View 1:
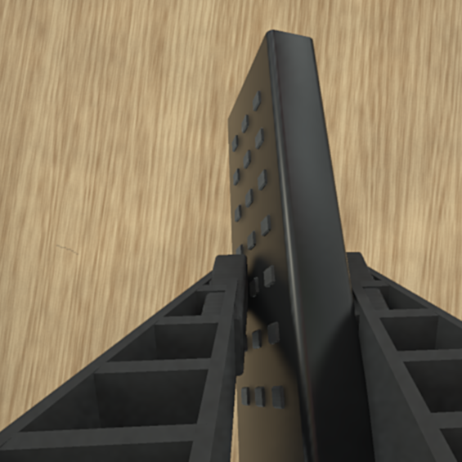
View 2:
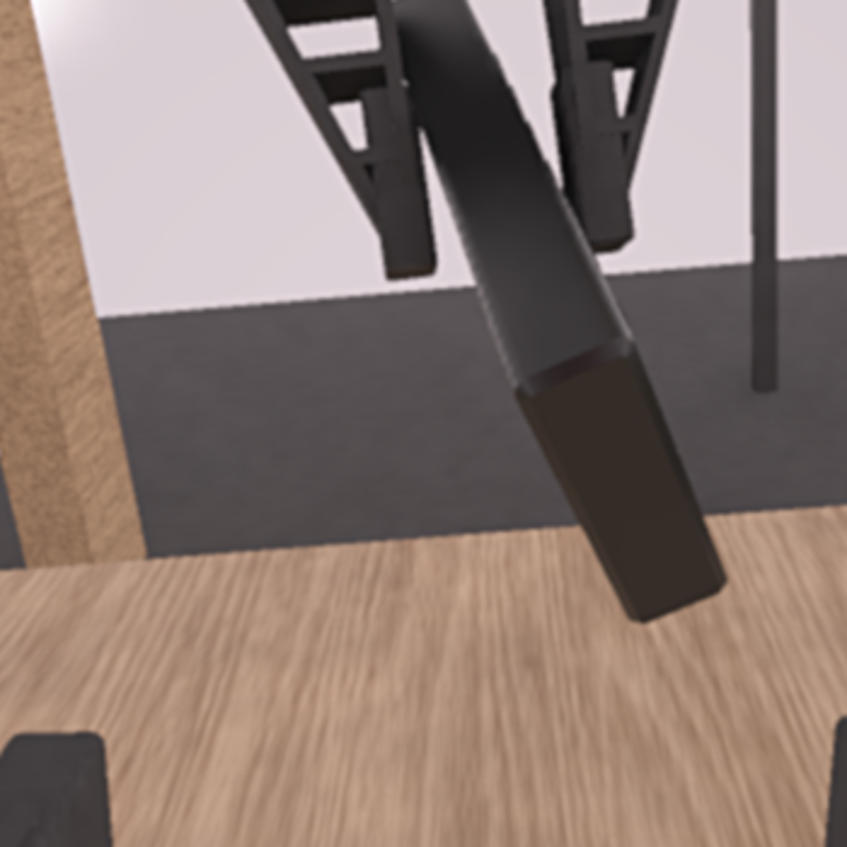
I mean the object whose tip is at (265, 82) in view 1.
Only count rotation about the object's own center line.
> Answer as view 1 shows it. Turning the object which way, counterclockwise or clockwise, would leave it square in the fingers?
counterclockwise
